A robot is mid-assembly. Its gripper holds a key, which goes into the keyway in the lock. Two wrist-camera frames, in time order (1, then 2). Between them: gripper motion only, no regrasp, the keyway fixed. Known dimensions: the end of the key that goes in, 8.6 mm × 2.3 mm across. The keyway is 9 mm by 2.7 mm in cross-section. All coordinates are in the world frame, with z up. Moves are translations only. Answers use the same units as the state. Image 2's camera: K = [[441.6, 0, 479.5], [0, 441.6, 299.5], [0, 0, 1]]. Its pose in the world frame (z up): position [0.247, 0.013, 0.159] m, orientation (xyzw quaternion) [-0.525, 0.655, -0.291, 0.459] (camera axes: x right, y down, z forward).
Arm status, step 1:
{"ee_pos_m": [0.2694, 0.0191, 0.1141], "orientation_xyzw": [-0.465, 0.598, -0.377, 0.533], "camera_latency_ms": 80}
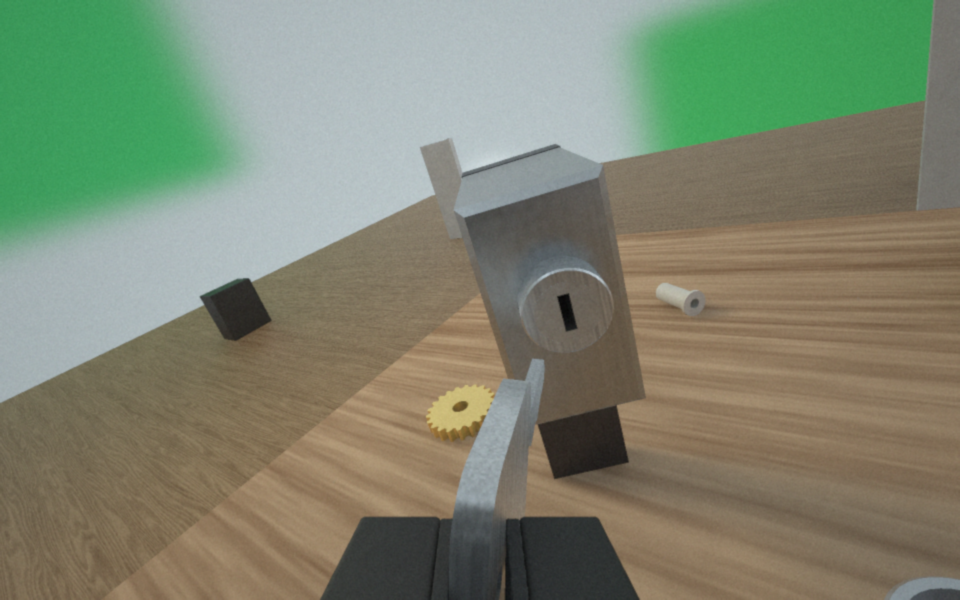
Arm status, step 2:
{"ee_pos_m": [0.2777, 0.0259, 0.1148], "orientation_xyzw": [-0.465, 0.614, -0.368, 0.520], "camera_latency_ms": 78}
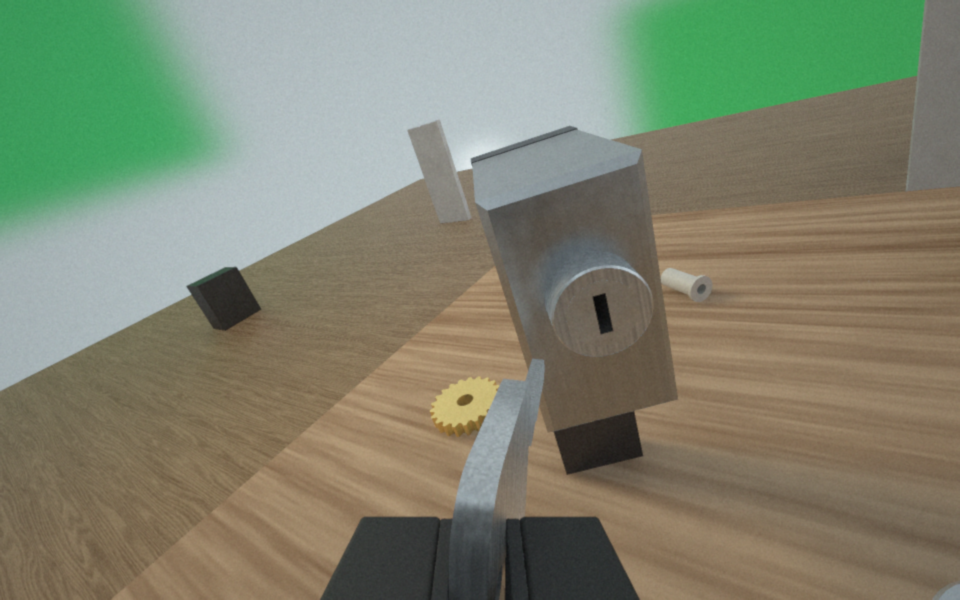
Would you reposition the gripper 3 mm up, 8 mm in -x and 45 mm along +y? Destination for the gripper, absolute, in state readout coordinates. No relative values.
[0.2697, 0.0709, 0.1178]

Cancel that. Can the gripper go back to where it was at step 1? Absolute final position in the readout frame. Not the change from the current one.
[0.2694, 0.0191, 0.1141]
